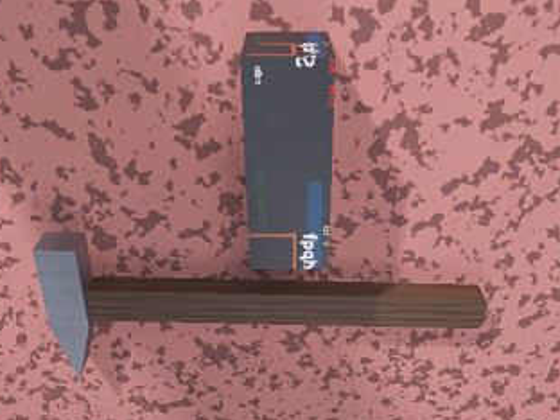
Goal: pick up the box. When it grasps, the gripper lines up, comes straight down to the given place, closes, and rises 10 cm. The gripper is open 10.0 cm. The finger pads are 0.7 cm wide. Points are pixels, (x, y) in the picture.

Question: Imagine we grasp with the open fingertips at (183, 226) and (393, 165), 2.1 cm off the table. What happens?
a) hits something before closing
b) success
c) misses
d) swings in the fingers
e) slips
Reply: b
